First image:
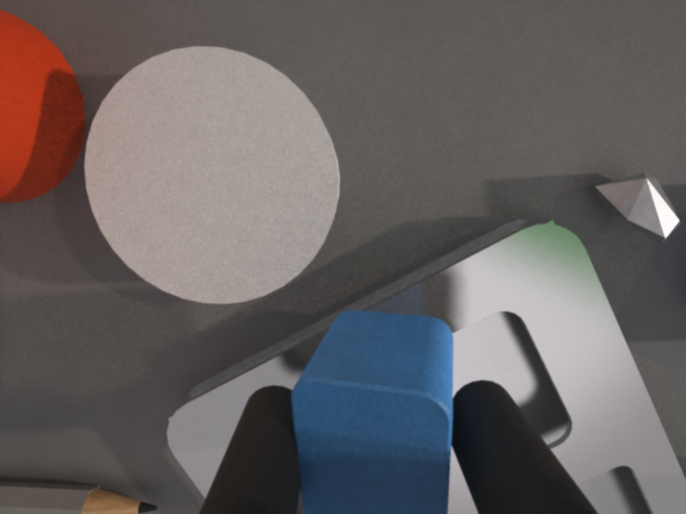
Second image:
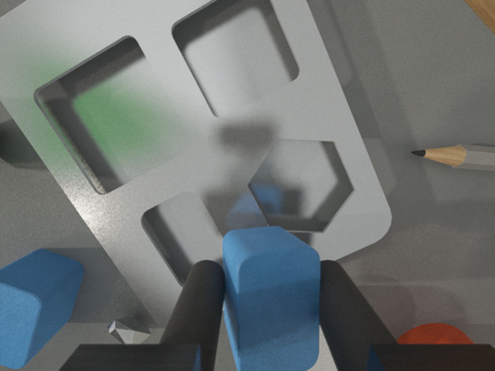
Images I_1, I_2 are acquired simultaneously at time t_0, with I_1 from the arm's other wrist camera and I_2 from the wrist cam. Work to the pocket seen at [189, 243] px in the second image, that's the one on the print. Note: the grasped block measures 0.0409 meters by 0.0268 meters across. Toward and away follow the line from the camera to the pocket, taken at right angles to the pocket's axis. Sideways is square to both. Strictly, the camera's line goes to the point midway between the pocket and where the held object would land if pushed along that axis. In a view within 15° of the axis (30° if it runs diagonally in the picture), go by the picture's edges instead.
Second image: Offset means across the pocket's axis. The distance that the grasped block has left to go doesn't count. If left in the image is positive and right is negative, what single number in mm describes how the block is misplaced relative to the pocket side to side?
-30.8 mm

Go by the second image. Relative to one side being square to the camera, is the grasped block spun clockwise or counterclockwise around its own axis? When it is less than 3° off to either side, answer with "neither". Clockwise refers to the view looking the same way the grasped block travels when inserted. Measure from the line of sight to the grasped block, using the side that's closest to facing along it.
clockwise

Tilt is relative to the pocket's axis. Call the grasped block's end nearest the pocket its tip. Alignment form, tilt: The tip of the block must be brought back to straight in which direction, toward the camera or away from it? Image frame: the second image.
The tip must be brought back 10.1° toward the camera.

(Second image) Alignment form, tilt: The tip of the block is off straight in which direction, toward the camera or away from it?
The tip is off straight by 10.1° away from the camera.

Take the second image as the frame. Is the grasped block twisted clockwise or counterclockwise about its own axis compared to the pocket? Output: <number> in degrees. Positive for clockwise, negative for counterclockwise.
27.2

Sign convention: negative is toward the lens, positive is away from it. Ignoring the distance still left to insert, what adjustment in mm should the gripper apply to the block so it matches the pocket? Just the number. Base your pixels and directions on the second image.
-2.5

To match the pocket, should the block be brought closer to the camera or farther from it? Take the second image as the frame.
Closer

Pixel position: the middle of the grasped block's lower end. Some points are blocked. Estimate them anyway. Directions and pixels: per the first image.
(391, 390)

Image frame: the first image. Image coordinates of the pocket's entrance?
(497, 396)

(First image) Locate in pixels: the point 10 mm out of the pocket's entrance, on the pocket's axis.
(512, 418)

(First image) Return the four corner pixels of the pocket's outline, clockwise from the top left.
(410, 354), (514, 302), (579, 435), (480, 480)

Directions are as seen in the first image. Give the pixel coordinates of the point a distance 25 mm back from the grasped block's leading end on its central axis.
(370, 479)

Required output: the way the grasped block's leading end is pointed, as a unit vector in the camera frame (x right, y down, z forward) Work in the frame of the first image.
[0.26, -0.31, 0.91]

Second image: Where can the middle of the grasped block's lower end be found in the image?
(255, 276)

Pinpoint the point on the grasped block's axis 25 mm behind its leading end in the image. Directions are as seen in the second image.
(279, 314)

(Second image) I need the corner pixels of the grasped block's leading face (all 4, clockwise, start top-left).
(223, 231), (284, 225), (284, 316), (225, 328)

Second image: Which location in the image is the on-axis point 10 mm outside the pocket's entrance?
(183, 254)

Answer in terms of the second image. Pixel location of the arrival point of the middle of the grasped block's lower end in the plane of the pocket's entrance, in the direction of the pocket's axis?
(254, 261)

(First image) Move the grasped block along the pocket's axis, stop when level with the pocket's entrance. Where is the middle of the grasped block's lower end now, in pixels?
(386, 367)
